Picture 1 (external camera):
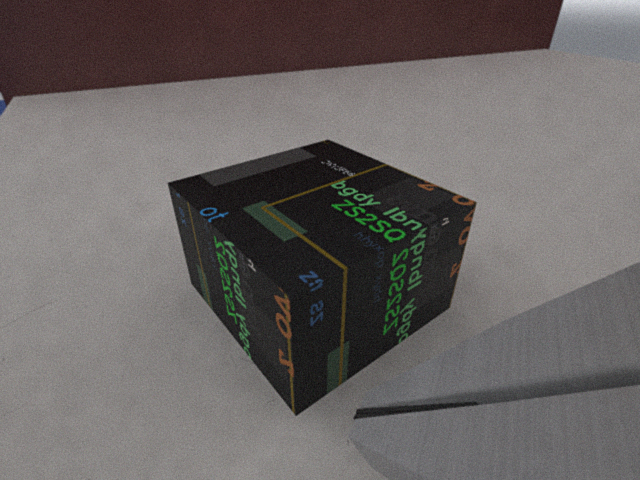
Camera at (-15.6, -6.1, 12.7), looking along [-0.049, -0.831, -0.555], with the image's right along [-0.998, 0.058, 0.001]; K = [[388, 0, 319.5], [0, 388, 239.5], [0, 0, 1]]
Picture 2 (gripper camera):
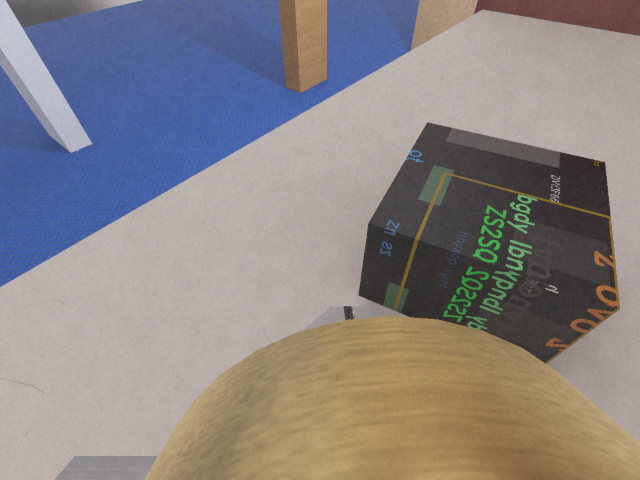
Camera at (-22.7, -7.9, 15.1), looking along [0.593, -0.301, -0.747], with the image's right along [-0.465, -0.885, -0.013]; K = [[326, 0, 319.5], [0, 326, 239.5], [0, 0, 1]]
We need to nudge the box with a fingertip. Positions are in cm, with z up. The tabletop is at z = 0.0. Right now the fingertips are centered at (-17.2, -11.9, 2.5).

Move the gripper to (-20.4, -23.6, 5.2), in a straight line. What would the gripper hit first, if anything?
The box

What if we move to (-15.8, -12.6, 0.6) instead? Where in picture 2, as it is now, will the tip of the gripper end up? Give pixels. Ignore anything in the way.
(341, 308)
